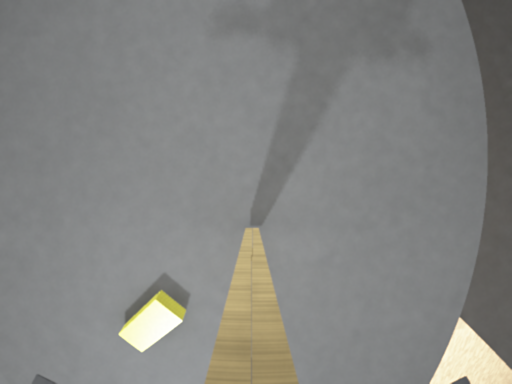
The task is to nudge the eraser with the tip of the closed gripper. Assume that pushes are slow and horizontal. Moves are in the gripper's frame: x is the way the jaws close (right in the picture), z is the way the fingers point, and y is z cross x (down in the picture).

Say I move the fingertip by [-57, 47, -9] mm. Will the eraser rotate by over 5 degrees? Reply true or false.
true
